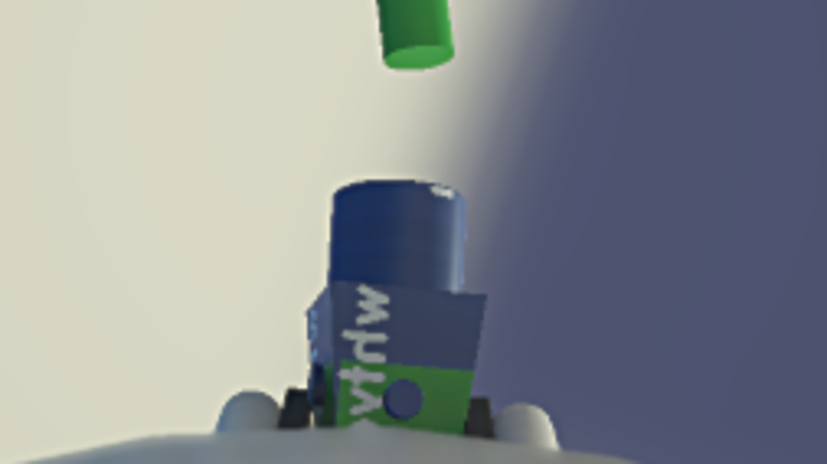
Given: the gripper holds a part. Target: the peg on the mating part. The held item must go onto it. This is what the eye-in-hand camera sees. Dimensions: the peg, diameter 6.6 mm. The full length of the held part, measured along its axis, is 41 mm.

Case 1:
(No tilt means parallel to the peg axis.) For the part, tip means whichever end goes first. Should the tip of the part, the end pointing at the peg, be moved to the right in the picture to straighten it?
No
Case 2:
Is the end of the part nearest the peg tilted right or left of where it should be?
right
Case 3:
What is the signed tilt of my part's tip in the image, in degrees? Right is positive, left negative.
9°
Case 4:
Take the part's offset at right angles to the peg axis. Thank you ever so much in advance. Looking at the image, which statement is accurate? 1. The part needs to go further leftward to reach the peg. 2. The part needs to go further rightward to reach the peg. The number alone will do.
2
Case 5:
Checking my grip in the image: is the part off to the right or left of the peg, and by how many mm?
Left, 3.4 mm
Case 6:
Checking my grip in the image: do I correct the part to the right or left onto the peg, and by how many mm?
Right, 3.4 mm
